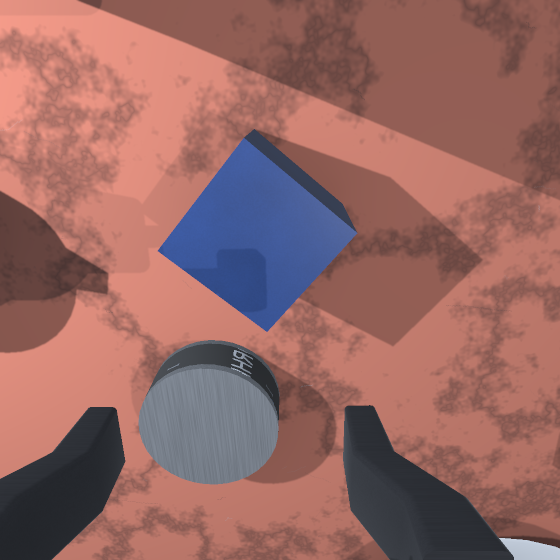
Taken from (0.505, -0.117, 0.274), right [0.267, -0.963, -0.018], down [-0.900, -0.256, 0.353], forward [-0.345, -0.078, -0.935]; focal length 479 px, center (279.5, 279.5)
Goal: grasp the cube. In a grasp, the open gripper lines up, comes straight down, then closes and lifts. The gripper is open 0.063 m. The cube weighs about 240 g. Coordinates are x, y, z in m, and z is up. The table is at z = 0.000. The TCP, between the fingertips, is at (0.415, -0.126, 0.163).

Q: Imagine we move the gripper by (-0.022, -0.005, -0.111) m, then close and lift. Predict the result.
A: It slips out as the fingers close.

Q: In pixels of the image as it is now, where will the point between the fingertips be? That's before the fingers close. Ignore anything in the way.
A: (254, 330)

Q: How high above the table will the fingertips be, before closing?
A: 0.052 m

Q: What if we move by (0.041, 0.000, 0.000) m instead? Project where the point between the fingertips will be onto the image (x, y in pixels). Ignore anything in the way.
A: (270, 306)

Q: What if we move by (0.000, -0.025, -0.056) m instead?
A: (308, 356)

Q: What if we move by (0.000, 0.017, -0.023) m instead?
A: (188, 376)

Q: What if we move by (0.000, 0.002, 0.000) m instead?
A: (225, 434)
